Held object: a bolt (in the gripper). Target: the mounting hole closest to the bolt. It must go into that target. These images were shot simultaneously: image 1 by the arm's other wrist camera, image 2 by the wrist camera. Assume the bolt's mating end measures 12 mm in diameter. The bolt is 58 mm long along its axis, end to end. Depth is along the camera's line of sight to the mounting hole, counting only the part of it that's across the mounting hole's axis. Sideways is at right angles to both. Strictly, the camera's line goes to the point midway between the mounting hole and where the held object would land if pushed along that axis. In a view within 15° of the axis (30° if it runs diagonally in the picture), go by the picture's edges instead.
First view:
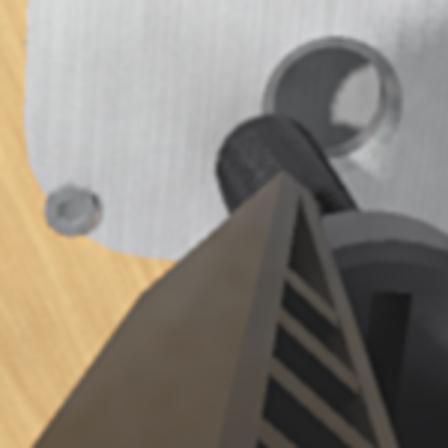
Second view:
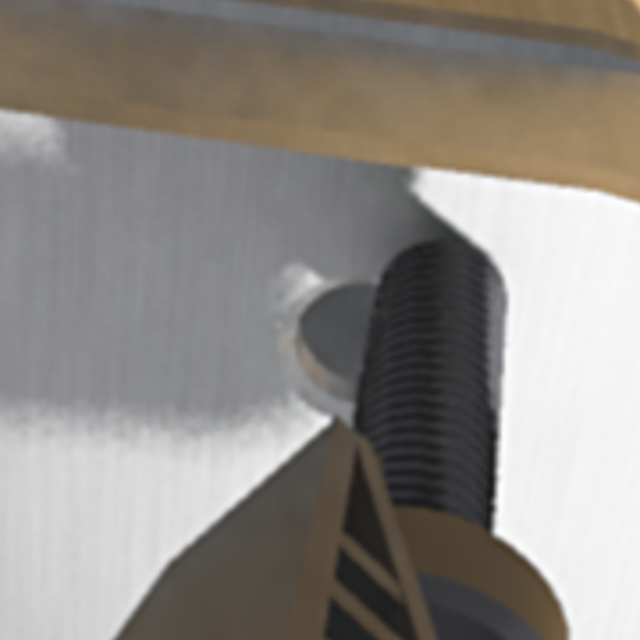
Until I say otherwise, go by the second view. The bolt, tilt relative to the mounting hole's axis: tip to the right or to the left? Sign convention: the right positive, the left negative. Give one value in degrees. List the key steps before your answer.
Tip at [441, 296]
30 mm back along its center line: [419, 480]
If it were straight, that would be at [421, 477]
The difference has a component of 1.1 px to the left
At about 13.24 px/mm, that's 1.1 / 13.24 = 0.1 mm
Its rear end leans asin(0.1 / 30) = 0° that way
Answer: 0
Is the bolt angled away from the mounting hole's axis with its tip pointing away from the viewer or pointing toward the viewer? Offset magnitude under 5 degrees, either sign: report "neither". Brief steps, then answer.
If it were straight, the bolt would be seen about 27° from end-on
It's seen about 28° from end-on
Its rear end leans 28 - 27 = 1° away from the viewer, so its tip points toward the viewer
Answer: neither
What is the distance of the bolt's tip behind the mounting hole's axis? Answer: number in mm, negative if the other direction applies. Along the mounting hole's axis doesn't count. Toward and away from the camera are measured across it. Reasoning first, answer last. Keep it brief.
The second view: tip at [441, 296], mounting hole at [361, 352]
The first view: tip at [267, 164], mounting hole at [332, 106]
Let g be the gap along the axis, d the offset away from the second view's camera, and s the offset to the right in the second view
s ≈ 6.4 mm
In the second view it looks -6.1 mm out along the axis: 0.49 g + 0.87 d - 0.03 s = -6.1
In the first view it looks 1.1 mm out along the axis: 0.31 g - 0.73 d - 0.61 s = 1.1
Solving: g = 0.1 mm, d = -6.8 mm
Answer: -6.8
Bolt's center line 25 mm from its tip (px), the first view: [305, 240]
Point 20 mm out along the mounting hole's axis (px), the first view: [368, 160]
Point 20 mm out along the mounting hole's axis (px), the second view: [339, 468]
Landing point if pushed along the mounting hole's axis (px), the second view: [441, 295]
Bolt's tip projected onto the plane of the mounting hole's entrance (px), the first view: [267, 163]
